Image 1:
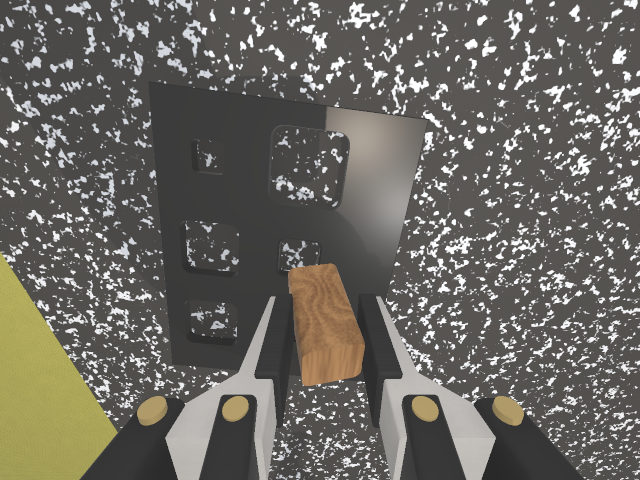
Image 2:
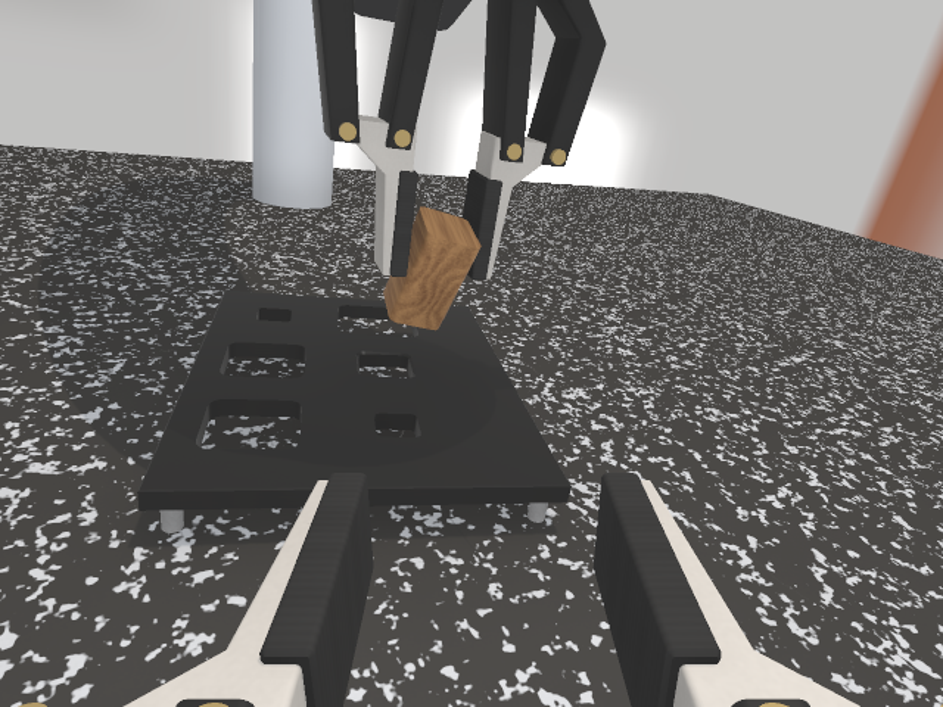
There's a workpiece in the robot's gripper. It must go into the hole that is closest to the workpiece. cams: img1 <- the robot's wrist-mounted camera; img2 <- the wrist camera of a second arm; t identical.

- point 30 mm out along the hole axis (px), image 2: (393, 283)
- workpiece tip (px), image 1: (312, 283)
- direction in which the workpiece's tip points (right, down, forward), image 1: [-0.20, -0.59, 0.78]
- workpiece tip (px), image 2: (411, 309)

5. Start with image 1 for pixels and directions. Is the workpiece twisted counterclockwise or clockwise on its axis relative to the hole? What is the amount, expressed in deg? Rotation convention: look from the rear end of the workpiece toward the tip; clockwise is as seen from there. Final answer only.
counterclockwise, 7°

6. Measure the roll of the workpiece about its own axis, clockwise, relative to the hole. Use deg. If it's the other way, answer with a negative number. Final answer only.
-7
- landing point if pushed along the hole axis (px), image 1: (313, 260)

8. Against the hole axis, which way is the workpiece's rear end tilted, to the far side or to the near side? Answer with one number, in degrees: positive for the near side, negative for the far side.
-15

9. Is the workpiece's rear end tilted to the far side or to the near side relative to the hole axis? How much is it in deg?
far side, 15°
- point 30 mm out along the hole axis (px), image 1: (292, 294)

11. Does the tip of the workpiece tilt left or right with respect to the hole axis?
left

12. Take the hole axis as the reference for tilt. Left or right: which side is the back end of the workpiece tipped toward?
Right
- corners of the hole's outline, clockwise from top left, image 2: (357, 351), (408, 354), (414, 377), (360, 375)
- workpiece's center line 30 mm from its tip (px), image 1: (330, 354)
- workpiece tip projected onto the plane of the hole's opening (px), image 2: (404, 364)
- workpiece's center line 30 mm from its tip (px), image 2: (445, 236)
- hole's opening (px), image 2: (385, 364)
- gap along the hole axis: 21.0 mm

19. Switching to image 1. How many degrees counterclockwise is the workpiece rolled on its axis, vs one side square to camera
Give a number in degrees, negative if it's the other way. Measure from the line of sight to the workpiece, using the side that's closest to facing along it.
-11
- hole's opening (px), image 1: (298, 259)

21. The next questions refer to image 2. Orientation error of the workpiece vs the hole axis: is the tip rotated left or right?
left
